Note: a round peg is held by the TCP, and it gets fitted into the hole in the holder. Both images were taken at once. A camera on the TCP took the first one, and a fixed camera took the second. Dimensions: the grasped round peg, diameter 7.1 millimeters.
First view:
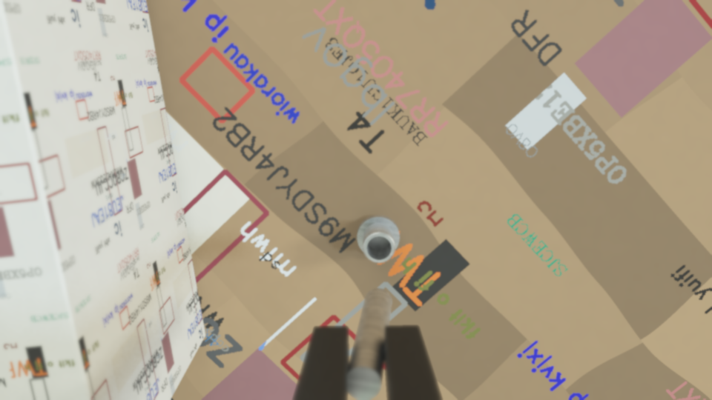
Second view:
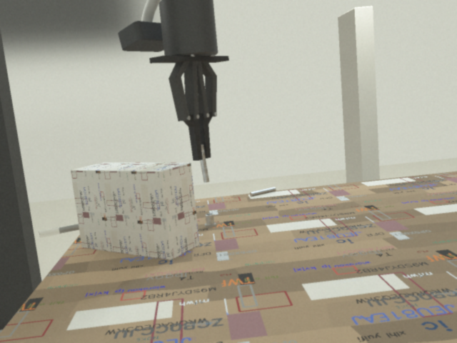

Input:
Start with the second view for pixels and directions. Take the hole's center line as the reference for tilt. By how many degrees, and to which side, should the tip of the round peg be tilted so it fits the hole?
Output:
4° to the left

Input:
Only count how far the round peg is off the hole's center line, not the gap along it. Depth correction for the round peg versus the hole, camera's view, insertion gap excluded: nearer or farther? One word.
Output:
farther

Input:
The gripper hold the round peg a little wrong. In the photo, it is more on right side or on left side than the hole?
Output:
Right side

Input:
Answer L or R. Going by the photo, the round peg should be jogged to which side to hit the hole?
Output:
L

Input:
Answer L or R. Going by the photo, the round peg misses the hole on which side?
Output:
R

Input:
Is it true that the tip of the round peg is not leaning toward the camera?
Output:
Yes
